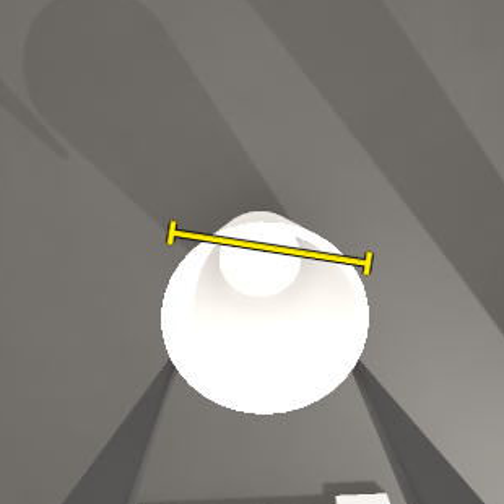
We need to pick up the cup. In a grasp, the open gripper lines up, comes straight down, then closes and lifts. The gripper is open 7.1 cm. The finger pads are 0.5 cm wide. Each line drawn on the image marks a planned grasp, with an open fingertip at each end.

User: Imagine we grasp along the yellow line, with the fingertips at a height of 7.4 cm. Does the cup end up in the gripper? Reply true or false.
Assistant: false
